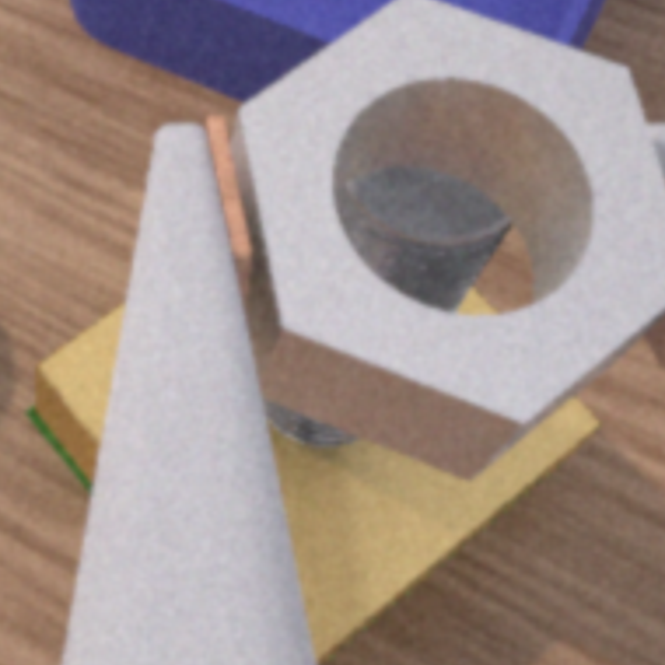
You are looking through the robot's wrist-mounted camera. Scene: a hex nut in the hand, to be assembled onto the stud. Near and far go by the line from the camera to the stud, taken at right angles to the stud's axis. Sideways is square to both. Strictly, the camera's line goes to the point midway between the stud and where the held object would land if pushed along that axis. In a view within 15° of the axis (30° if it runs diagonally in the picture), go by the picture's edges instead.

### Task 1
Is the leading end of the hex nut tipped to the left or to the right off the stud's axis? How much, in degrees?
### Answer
0.0°

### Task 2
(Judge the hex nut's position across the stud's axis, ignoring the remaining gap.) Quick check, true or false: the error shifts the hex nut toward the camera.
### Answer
True

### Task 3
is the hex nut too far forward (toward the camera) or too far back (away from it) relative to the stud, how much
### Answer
too far forward, 18 mm
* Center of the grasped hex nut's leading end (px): (416, 272)
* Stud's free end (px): (436, 146)
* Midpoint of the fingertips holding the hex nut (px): (409, 171)
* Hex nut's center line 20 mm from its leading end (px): (461, 194)
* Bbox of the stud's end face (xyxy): [340, 62, 532, 235]
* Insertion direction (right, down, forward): [0.00, 0.48, 0.88]
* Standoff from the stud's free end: 6 mm
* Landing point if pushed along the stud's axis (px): (404, 294)
